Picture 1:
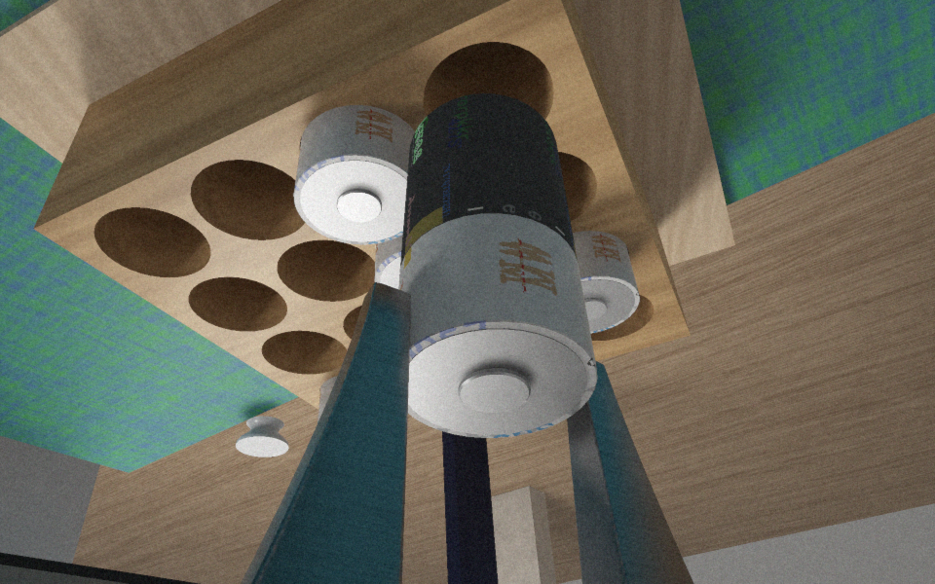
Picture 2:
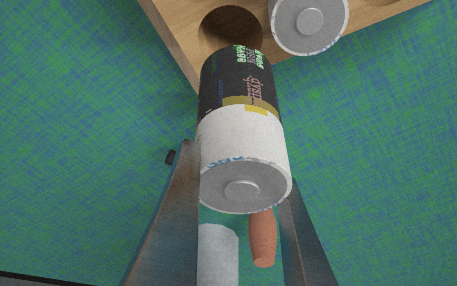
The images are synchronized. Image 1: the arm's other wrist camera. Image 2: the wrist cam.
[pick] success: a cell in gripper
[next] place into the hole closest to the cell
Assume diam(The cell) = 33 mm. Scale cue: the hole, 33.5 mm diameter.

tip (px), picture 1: (483, 158)
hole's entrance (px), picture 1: (488, 100)
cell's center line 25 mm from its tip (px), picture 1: (486, 234)
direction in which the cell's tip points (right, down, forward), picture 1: [-0.01, -0.74, 0.67]
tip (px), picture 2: (236, 77)
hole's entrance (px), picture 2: (230, 38)
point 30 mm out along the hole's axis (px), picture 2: (228, 67)
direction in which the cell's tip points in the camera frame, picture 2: [-0.01, -0.74, 0.67]
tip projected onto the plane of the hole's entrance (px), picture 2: (237, 49)
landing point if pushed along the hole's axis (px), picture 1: (474, 81)
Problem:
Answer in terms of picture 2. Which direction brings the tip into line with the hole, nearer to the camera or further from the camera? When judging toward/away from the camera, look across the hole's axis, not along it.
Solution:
nearer
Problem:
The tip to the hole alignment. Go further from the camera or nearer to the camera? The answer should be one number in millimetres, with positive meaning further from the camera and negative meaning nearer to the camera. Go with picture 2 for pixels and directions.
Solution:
-6
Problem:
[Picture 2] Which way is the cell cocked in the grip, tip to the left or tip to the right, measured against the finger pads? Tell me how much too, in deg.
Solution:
0 deg
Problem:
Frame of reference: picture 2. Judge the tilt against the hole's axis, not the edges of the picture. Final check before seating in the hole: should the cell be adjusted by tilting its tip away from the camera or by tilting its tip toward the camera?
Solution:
It should be adjusted by tilting its tip 6° away from the camera.
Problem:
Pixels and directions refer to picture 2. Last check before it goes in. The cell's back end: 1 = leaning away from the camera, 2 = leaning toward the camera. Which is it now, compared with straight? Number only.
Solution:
1
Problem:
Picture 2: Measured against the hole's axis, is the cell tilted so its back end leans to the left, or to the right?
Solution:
right
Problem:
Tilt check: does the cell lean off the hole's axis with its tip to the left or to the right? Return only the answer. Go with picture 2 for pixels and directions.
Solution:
left
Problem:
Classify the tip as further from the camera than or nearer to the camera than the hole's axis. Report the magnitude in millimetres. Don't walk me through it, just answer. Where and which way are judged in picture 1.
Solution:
6 mm nearer
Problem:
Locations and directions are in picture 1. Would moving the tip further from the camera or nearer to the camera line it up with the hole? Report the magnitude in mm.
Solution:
6 mm further
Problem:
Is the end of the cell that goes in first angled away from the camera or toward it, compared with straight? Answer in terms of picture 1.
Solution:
away
